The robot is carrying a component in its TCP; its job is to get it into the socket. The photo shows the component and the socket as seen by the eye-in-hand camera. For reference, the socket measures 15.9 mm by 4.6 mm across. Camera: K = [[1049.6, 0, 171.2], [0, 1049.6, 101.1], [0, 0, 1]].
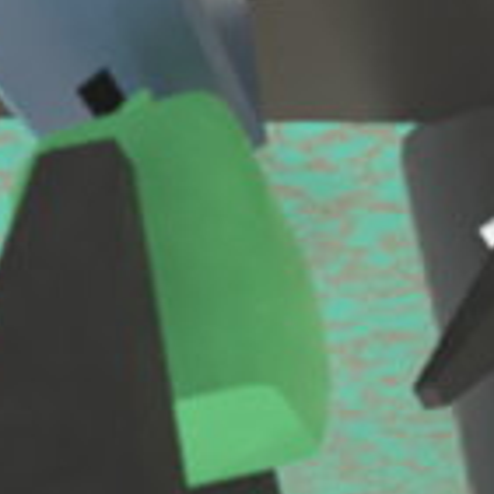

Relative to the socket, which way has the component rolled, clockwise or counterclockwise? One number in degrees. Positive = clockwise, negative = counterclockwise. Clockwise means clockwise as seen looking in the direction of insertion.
0
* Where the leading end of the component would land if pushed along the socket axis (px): (148, 100)
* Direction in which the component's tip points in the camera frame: [-0.13, -0.81, 0.57]
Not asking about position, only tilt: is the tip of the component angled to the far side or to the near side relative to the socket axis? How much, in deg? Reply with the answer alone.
Far side, 1 degree
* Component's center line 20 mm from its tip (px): (176, 299)
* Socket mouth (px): (111, 110)
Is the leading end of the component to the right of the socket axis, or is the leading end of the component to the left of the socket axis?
Right
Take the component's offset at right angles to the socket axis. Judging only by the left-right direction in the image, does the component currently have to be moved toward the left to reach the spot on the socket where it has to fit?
Yes
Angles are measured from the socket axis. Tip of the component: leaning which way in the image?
Left
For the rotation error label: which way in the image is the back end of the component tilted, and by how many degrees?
Right, 4°
